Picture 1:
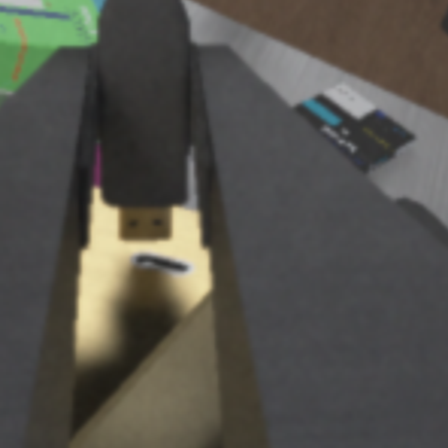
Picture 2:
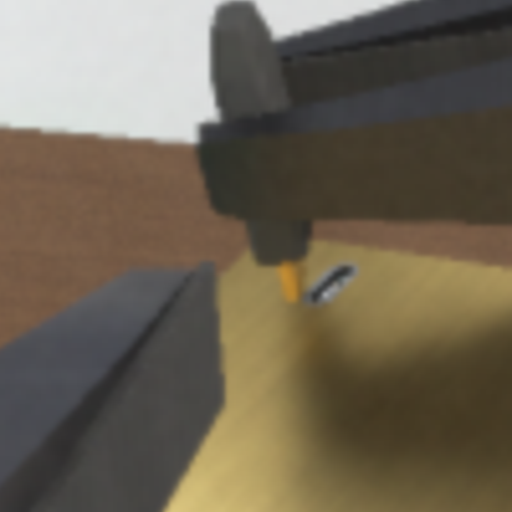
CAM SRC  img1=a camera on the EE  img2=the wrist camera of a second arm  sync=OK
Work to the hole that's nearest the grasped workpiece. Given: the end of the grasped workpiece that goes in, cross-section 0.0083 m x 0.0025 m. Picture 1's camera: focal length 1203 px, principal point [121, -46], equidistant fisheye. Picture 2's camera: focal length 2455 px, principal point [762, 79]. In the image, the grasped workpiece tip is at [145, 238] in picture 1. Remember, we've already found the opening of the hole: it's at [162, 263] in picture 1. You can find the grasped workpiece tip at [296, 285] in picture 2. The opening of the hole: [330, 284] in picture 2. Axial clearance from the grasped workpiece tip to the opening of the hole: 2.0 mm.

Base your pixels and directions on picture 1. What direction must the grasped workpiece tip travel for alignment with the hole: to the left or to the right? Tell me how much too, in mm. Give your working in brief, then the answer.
Tip at [145, 238], hole at [162, 263]
Gap along the axis ≈ 2.0 mm
Pushed straight in, it lands at [145, 249]
Its miss has a component of 16.3 px to the left
Scale that way ≈ 6.66 px/mm
Offset = 16.3 / 6.66 = 2.4 mm
Answer: Right, 2.4 mm
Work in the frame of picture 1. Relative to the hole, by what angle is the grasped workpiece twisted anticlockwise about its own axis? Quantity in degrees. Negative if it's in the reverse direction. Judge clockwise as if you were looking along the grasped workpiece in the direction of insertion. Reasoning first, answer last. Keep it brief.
Across its tip, its midline runs from [118, 238] to [172, 238]
Matched to the hole, that would run from [121, 232] to [169, 244]
So it's rolled about 28° anticlockwise
Answer: 28
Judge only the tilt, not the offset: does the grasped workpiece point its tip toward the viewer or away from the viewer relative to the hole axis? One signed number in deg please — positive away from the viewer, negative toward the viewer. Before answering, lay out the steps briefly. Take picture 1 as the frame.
Tip at [145, 238]
30 mm back along its center line: [143, 52]
If it were straight, that would be at [142, 52]
The difference has a component of 0.0 px away from the viewer
At about 2.57 px/mm, that's 0.0 / 2.57 = 0.0 mm
Its rear end leans asin(0.0 / 30) = 0° that way
Answer: 0
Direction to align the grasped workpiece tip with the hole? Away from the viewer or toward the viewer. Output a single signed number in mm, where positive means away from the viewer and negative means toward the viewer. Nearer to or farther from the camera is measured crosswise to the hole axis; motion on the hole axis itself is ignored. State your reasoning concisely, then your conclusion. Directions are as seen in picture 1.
Picture 1: tip at [145, 238], hole at [162, 263]
Picture 2: tip at [296, 285], hole at [330, 284]
Let g be the gap along the axis, d the offset away from picture 1's camera, and s the offset to the right in picture 1
s ≈ -2.4 mm
In picture 1 it looks 3.8 mm out along the axis: 0.86 g + 0.52 d = 3.8
In picture 2 it looks -4.5 mm across the axis (right is positive): -0.98 d + 0.19 s = -4.5
Solving: g = 1.9 mm, d = 4.1 mm
Answer: -4.1
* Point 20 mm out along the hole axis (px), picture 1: [161, 142]
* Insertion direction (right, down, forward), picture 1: [0.02, 0.96, 0.28]
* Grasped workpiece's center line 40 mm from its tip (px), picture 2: [232, 18]
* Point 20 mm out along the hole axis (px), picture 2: [301, 156]
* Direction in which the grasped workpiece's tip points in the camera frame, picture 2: [0.11, 0.88, 0.46]
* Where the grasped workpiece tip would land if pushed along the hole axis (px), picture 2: [299, 298]
